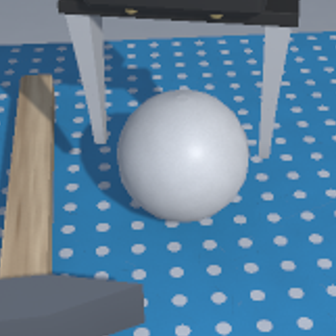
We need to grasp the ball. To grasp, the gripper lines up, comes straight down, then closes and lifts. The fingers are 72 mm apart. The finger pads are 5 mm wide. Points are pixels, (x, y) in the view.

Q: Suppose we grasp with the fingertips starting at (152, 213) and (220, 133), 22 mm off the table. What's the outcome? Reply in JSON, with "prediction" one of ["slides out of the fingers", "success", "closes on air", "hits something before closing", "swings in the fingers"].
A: {"prediction": "success"}
